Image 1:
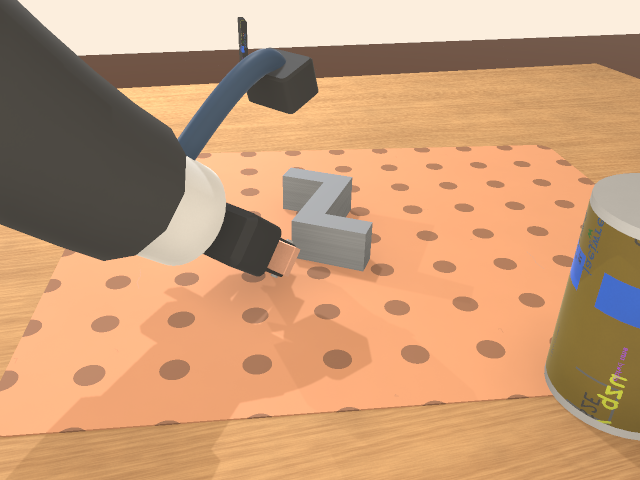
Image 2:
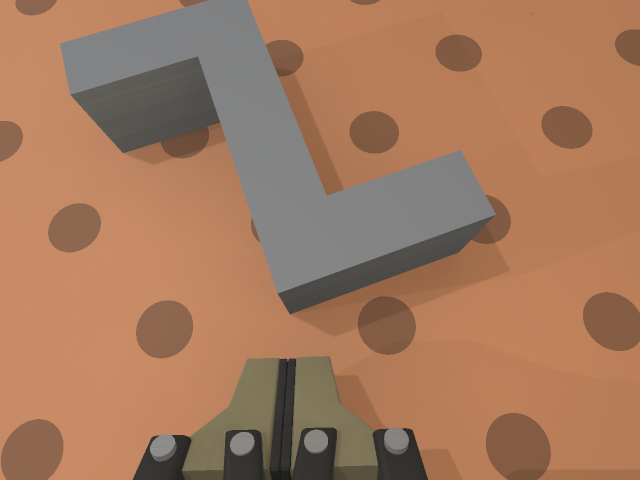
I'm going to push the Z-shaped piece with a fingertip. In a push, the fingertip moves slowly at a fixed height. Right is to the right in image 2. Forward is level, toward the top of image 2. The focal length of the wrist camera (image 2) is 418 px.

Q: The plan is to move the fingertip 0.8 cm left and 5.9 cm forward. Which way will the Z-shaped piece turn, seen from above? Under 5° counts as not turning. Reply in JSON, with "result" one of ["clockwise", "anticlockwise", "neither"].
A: {"result": "neither"}

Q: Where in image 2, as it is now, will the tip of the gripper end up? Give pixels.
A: (267, 175)

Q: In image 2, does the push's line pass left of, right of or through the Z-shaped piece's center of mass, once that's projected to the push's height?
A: Through it

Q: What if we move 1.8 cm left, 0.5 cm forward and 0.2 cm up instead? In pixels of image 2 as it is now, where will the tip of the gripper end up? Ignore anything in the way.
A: (219, 363)
